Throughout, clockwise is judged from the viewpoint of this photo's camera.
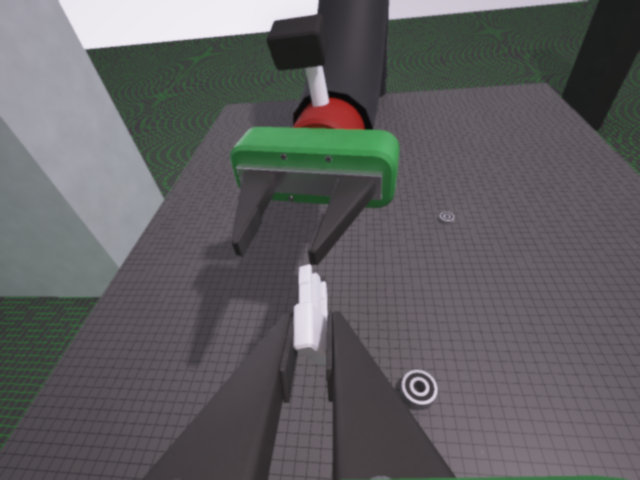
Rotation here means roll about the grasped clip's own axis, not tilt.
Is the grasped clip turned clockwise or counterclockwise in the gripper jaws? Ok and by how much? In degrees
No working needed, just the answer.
20 degrees counterclockwise
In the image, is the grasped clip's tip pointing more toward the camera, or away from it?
Away
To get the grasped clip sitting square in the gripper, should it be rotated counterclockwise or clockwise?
Clockwise
